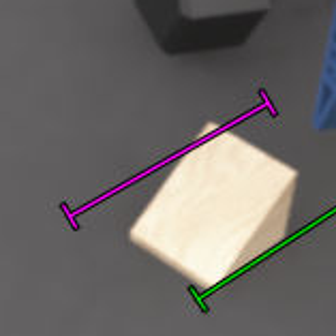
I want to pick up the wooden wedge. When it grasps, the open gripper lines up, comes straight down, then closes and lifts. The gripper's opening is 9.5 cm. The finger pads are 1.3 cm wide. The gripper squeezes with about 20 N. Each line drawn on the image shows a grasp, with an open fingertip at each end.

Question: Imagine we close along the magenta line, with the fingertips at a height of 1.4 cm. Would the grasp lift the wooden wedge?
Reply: No
